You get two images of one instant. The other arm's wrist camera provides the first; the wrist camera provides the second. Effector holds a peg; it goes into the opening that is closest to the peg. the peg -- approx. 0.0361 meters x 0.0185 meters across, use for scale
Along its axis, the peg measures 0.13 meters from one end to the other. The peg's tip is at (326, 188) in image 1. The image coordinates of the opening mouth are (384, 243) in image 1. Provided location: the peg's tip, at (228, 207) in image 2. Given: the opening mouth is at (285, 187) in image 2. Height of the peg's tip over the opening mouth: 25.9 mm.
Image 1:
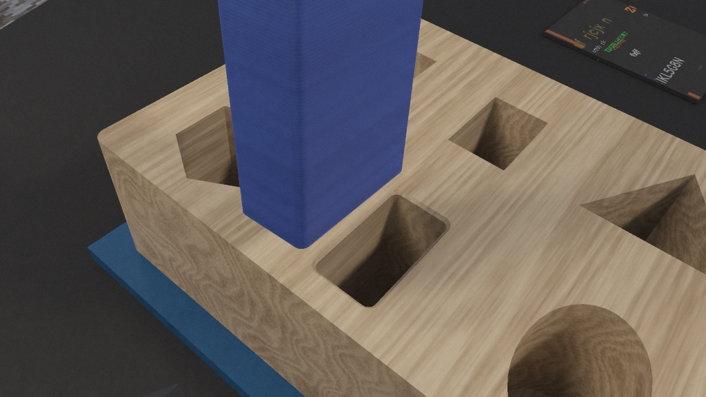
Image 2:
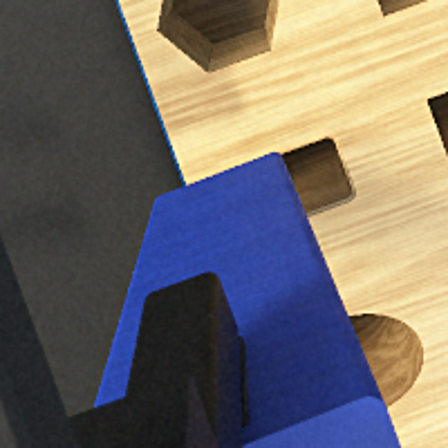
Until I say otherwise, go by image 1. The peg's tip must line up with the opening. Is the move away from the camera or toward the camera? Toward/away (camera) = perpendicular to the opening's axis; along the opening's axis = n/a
away
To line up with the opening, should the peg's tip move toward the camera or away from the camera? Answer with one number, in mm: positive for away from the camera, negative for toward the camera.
7
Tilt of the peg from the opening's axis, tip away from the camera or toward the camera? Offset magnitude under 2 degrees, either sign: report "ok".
toward
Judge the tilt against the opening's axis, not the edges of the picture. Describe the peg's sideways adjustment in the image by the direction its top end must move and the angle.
Right, 2°
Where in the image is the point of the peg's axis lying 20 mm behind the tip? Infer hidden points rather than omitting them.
(327, 113)
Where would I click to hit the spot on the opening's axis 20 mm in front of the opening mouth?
(393, 193)
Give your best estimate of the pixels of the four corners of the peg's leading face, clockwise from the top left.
(238, 210), (345, 138), (405, 168), (302, 252)
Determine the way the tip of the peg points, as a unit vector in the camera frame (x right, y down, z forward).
[-0.04, 0.75, 0.66]
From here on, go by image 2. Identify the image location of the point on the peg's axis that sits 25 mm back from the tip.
(230, 235)
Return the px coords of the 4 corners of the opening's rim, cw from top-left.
(216, 178), (332, 136), (355, 196), (238, 238)
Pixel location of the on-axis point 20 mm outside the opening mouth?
(290, 213)
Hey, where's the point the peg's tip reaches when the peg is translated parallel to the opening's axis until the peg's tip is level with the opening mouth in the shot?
(229, 174)
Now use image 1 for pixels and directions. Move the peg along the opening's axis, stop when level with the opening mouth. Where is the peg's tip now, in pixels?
(322, 256)
